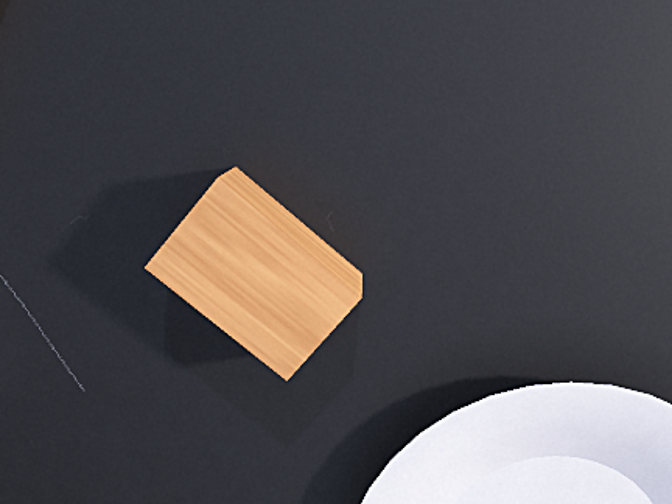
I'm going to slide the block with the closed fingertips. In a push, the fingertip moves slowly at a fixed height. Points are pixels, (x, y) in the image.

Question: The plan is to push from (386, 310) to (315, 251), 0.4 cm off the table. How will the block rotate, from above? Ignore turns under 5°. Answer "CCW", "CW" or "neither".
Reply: CCW

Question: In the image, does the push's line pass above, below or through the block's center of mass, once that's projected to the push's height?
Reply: Above it

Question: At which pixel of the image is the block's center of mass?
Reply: (260, 271)

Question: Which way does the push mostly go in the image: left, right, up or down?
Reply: left
